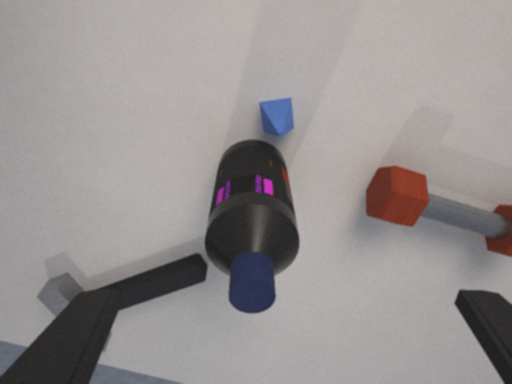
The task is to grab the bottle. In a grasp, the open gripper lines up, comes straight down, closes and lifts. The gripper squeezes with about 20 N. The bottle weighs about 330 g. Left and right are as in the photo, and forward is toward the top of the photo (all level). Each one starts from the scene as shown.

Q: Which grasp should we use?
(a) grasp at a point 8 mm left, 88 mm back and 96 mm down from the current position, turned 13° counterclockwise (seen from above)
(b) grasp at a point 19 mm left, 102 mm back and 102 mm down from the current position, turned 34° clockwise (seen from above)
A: (a)

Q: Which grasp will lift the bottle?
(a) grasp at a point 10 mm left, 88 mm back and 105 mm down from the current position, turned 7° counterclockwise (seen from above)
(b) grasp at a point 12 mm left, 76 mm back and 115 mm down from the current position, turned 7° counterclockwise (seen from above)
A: (a)

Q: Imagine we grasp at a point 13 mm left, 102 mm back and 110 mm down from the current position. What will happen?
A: It slips out as the fingers close.

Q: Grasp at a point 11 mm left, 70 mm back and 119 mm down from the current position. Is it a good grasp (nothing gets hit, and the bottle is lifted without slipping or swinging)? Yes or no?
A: No

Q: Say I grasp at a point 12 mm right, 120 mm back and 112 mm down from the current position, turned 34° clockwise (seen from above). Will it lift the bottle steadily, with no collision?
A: No.

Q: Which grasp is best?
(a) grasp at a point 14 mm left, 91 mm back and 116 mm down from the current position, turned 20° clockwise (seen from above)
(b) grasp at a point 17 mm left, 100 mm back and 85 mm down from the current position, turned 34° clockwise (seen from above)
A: (a)
